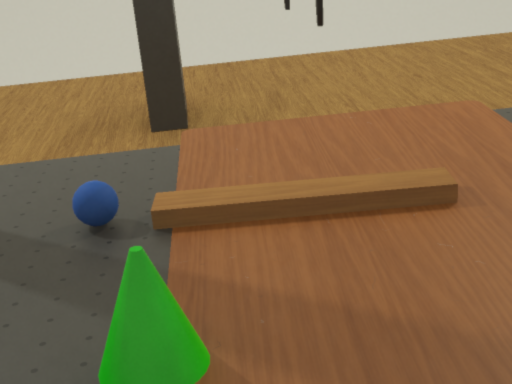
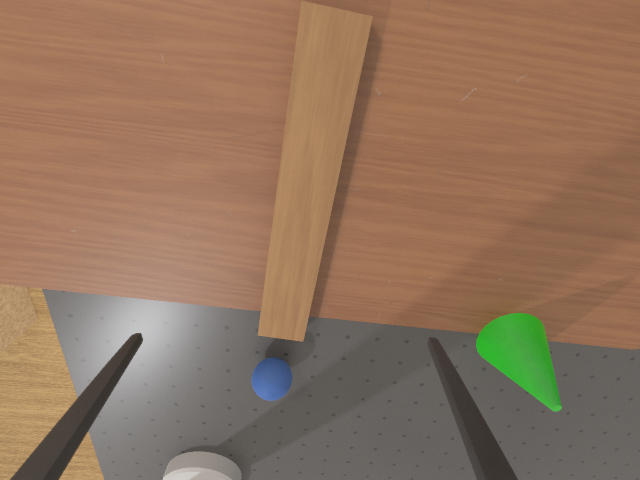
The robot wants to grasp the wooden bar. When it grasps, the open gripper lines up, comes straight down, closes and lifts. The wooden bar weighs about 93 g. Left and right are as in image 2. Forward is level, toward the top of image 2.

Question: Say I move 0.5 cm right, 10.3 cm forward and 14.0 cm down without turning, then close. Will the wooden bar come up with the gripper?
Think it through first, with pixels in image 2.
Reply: Open fingertips: (219, 21) and (394, 25)
Their height above the table: 1.2 cm
Way in: clear.
The fingers overlap it by 0.4 cm from their tips.
Width at the pads: 3.9 cm
Once gripped, the pads press on it about 5° from head-on.
Weight: about 93 g
Center of mass: (303, 206), 11.4 cm horizontally from the middle of where it's gripped
The pads can hold that.
Answer: Yes.

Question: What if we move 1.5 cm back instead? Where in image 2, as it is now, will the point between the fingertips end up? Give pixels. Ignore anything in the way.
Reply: (287, 369)

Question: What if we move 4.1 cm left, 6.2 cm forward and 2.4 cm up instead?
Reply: (58, 191)
